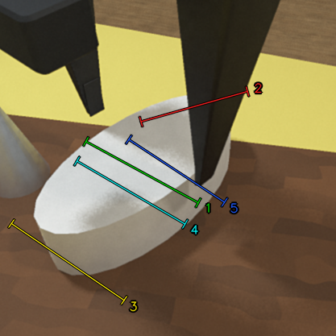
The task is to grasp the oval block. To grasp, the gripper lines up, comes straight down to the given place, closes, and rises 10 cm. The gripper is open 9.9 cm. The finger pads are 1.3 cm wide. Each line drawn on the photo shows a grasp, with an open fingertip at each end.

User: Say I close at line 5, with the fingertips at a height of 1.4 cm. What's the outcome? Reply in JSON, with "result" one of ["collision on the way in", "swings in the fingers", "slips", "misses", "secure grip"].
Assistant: {"result": "secure grip"}
